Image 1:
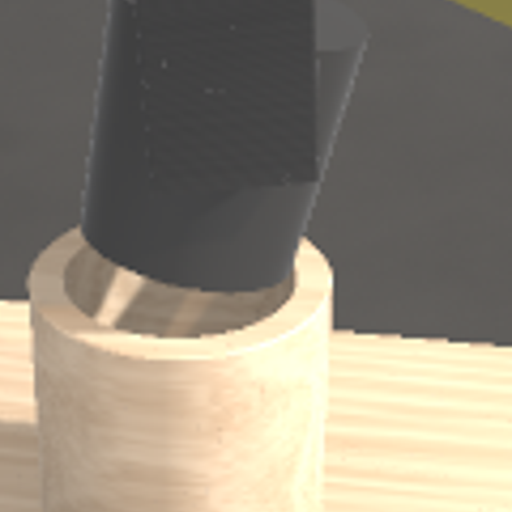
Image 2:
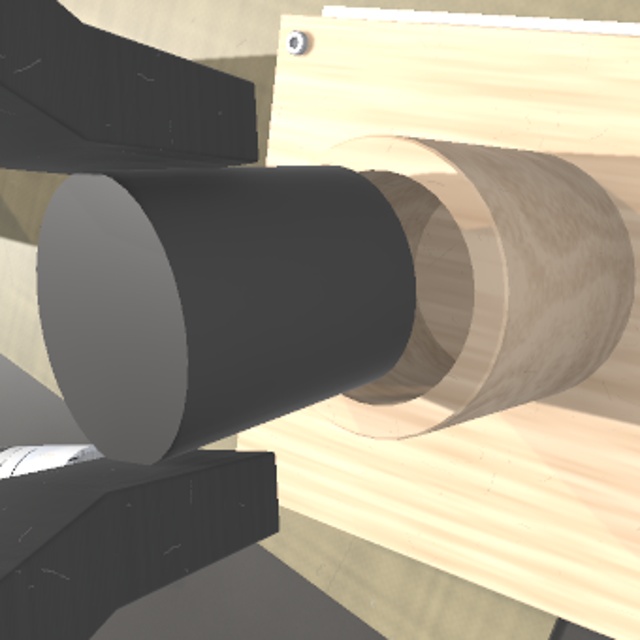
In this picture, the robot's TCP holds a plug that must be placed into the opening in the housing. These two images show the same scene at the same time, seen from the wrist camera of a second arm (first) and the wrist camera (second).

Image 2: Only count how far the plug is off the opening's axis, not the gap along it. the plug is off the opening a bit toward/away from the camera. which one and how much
away, 1 mm
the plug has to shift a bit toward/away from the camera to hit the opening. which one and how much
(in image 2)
toward, 1 mm
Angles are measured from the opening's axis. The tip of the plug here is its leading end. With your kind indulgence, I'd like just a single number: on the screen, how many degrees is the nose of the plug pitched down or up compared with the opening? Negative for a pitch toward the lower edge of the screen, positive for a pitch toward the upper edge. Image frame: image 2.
+5°
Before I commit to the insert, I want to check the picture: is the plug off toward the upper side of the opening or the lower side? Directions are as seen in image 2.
It's off toward the upper side in the picture.
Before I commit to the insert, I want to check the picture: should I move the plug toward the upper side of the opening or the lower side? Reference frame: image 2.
Move it toward the lower side in the picture.
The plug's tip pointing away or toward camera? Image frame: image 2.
toward
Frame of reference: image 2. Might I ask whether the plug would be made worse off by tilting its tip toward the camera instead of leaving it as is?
Yes
